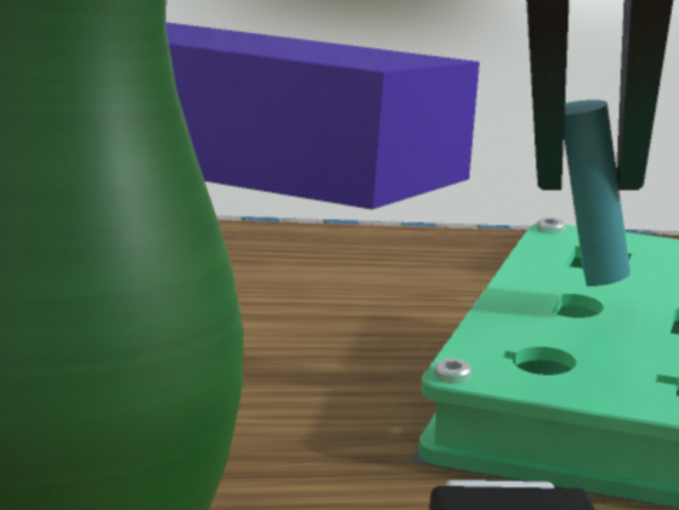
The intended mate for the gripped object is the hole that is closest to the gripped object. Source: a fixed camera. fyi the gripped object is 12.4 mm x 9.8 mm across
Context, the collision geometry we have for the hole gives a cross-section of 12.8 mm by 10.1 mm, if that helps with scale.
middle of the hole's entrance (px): (573, 305)
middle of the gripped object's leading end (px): (601, 275)
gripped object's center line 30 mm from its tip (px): (581, 138)
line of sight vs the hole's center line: 67°
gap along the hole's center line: 7.9 mm
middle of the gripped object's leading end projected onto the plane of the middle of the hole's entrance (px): (598, 310)

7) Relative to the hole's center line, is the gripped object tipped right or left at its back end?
left

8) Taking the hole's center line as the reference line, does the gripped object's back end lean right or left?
left

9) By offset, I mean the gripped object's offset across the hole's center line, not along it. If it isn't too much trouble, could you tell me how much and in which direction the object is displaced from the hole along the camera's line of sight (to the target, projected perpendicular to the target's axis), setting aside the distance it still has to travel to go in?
1.4 mm toward the camera

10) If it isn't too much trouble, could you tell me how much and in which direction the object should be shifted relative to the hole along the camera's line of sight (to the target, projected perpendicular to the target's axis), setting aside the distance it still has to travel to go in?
1.4 mm away from the camera

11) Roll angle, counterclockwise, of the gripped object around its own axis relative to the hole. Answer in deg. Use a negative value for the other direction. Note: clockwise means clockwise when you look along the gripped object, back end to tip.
16

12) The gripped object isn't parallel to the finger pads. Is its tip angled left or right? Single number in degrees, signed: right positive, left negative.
9

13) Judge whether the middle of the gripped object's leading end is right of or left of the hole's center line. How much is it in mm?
right, 5.3 mm

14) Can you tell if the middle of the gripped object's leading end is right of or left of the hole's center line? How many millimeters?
right, 5.3 mm

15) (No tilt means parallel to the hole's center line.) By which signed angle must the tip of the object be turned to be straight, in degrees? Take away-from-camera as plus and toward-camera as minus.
+3°
